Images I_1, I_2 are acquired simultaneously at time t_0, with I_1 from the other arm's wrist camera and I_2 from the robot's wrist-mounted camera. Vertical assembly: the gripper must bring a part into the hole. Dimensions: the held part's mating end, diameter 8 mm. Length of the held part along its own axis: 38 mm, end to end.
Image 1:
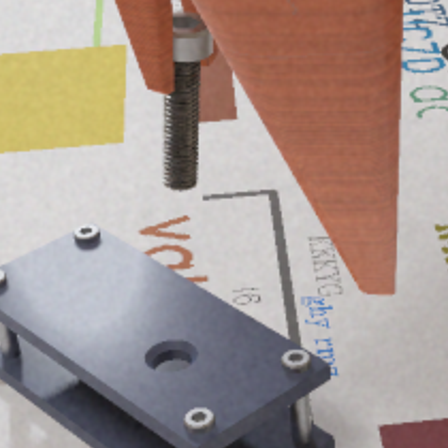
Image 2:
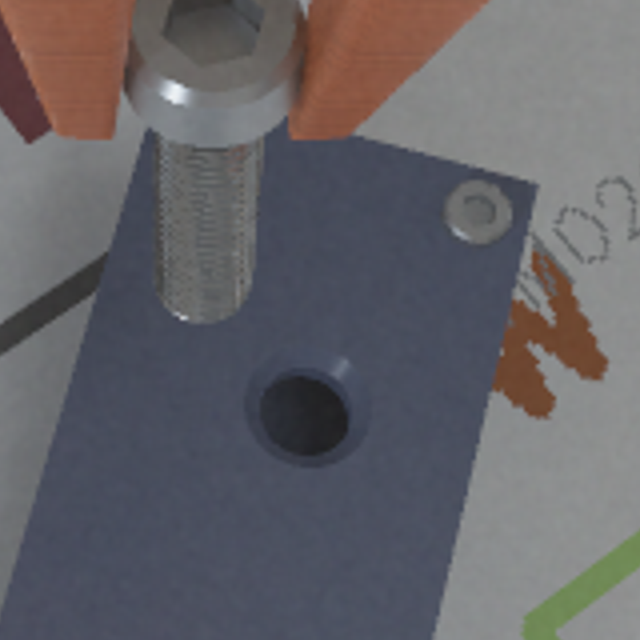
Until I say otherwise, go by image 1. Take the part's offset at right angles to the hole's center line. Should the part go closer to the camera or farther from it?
Closer
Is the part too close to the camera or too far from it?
Too far
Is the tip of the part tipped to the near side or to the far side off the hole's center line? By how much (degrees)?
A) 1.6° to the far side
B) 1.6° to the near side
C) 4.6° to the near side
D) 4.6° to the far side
A
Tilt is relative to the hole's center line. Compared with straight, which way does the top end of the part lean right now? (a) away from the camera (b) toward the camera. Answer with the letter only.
b
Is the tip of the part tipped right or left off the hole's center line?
Left
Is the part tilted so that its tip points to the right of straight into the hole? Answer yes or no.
no
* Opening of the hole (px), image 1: [171, 355]
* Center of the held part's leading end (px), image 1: [179, 183]
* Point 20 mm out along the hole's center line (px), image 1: [160, 285]
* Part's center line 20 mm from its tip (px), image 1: [181, 101]
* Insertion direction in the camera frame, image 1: [0.02, 0.78, 0.62]
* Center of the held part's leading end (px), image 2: [202, 282]
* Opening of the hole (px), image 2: [308, 406]
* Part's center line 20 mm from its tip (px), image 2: [207, 159]
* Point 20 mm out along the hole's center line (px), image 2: [336, 340]
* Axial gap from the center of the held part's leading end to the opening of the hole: 38.8 mm
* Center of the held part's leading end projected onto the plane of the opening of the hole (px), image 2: [169, 420]
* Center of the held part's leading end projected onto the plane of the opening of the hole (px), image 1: [198, 323]
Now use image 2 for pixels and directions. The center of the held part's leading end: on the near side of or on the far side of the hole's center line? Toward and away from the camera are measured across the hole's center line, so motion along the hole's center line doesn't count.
Near side
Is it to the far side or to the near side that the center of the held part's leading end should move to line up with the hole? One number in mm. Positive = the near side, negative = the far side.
-5.9
